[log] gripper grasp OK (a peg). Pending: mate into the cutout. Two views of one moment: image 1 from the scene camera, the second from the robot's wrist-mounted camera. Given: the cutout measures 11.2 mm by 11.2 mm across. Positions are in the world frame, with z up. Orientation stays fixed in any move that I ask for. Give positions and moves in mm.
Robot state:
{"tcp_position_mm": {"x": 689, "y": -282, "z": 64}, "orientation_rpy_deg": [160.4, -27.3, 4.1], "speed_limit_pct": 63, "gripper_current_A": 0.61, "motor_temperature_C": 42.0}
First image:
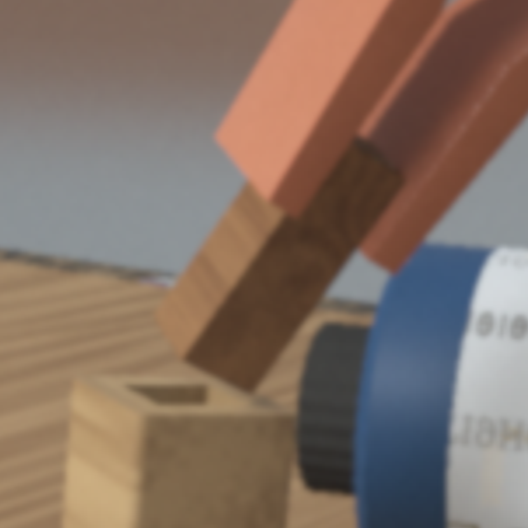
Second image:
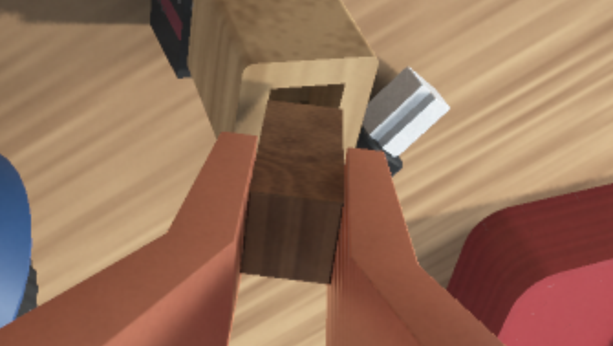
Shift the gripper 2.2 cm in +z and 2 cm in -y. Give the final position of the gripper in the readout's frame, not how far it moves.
{"x": 689, "y": -302, "z": 86}
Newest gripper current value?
0.61 A
